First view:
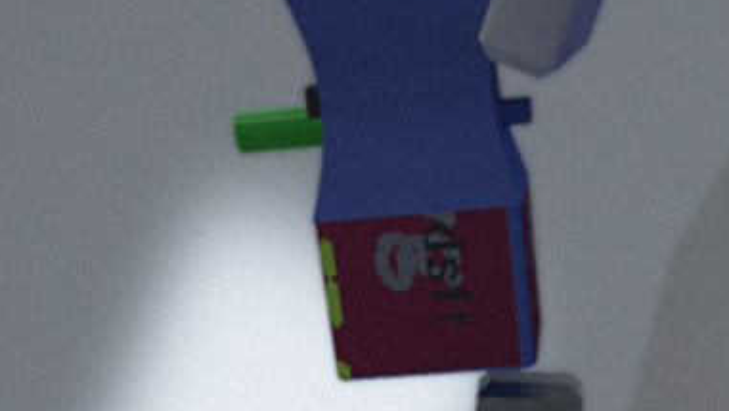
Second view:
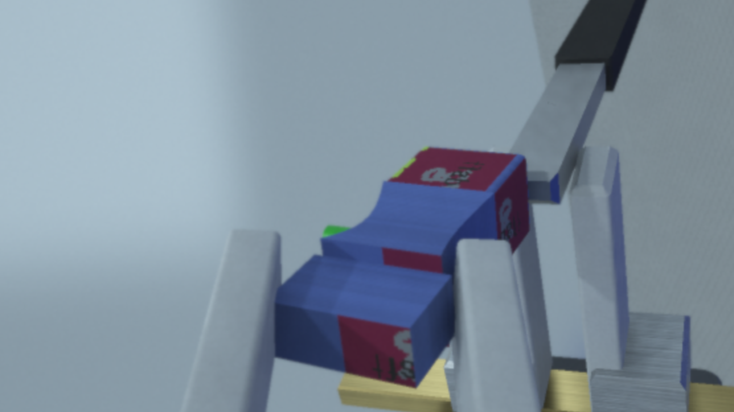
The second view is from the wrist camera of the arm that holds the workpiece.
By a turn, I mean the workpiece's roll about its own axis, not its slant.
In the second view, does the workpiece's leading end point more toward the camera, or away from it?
Away
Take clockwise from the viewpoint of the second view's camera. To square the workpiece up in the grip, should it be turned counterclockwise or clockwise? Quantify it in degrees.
Clockwise, 9.5 deg
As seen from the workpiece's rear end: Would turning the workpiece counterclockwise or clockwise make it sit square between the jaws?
Clockwise
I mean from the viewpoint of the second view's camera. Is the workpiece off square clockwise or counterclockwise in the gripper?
Counterclockwise
